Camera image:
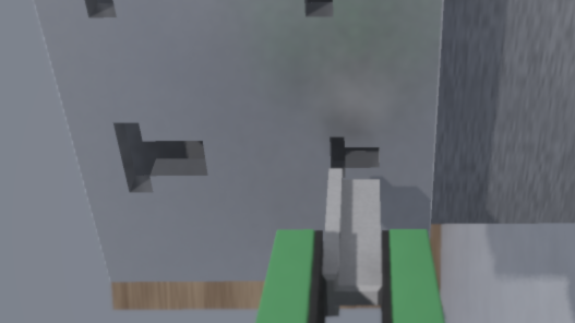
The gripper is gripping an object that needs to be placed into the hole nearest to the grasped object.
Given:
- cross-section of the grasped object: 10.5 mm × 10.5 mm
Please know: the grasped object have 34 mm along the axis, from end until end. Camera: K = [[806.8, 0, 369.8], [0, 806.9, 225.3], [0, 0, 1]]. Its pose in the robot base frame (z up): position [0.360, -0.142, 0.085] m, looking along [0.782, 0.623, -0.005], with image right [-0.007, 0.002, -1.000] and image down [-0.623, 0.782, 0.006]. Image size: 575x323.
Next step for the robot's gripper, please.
It's lined up and straight, so slide it straight in.
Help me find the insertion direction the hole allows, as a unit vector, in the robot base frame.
[1.00, 0.00, 0.00]
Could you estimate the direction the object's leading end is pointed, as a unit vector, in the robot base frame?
[1.00, 0.00, 0.00]
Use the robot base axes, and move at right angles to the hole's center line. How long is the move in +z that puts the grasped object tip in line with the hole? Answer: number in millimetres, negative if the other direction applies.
0.0
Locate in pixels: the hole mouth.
(355, 157)
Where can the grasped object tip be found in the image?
(354, 187)
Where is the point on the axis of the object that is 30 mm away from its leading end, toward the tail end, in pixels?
(352, 283)
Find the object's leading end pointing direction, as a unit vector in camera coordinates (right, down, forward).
[0.00, -0.62, 0.78]
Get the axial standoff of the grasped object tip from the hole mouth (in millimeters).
11.5 mm
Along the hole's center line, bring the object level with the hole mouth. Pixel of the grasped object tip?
(355, 156)
